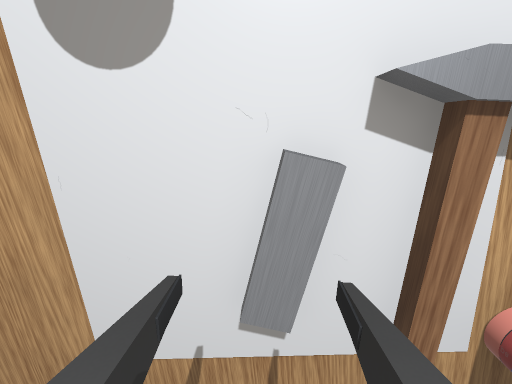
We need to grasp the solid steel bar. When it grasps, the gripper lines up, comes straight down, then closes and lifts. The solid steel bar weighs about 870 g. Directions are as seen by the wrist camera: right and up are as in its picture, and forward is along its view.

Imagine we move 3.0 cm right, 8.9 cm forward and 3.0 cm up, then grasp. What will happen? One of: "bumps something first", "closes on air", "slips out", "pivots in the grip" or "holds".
pivots in the grip
